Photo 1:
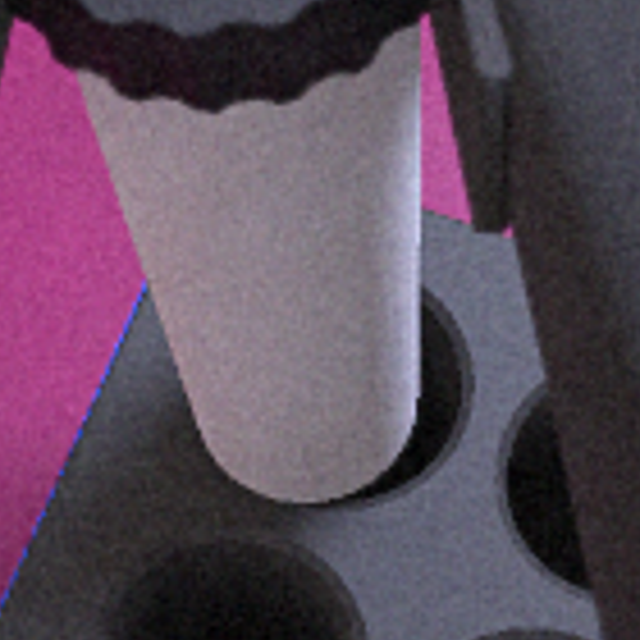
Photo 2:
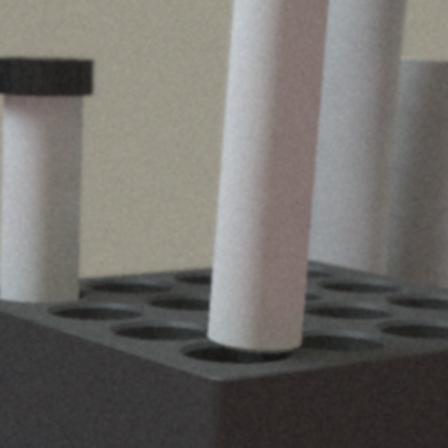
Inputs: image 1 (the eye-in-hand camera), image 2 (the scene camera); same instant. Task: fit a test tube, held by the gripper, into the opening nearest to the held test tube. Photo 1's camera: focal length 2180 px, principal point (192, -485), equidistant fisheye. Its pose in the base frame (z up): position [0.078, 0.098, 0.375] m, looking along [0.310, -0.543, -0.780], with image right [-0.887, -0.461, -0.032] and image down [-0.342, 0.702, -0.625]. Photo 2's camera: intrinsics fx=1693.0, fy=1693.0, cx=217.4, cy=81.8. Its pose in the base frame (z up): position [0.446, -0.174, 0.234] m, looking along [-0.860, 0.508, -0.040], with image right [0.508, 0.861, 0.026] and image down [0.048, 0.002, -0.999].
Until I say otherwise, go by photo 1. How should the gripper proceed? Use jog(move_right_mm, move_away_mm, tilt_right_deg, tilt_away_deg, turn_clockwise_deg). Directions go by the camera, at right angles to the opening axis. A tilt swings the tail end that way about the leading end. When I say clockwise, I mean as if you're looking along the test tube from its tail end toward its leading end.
jog(3.4, 2.7, 3, 1, 0)
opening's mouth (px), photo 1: (341, 383)
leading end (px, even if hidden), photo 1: (306, 399)
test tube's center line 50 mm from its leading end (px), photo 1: (280, 242)
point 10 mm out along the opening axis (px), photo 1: (344, 356)
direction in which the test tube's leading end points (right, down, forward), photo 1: [0.09, 0.62, 0.78]
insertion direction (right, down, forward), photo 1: [0.03, 0.62, 0.78]
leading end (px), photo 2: (254, 342)
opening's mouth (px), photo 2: (235, 352)
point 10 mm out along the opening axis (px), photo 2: (236, 310)
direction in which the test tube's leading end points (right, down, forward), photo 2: [-0.08, 0.99, 0.07]
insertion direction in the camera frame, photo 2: [-0.03, 1.00, 0.04]
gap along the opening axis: 2.3 mm
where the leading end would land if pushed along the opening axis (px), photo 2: (253, 352)
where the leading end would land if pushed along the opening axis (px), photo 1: (305, 405)
